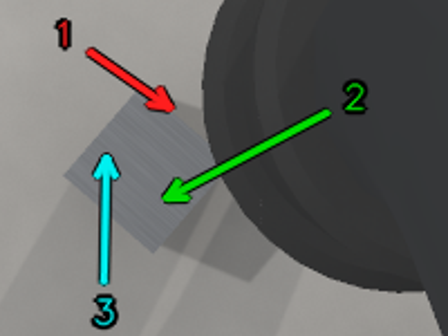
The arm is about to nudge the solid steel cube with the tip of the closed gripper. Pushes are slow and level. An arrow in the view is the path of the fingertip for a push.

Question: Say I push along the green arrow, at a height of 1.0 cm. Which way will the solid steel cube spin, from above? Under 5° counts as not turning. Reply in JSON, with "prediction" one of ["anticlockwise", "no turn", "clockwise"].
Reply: {"prediction": "clockwise"}

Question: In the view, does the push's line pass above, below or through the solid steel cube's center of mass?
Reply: Below it

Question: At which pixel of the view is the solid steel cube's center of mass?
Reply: (150, 168)

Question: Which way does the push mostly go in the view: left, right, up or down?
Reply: left

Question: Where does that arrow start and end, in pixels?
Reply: From (327, 112) to (166, 198)
